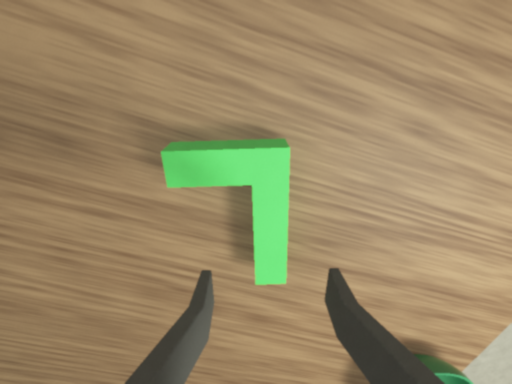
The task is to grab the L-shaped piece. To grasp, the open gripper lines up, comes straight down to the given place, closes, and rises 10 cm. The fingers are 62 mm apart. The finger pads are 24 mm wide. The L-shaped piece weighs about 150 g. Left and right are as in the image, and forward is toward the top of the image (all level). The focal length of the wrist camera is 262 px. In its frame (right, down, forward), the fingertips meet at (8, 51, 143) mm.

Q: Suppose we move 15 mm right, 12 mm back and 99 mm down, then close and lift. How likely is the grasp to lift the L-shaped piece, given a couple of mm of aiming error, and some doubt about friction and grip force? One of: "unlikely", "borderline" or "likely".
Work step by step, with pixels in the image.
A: Open fingertips: (244, 215) and (312, 214)
Their height above the table: 9 mm
Way in: clear.
The fingers overlap it by 20 mm from their tips.
Width at the pads: 29 mm
Once gripped, the pads press on it head-on.
Weight: about 150 g
Center of mass: (251, 199), 24 mm horizontally from the middle of where it's gripped
The pads can hold that.
Answer: likely
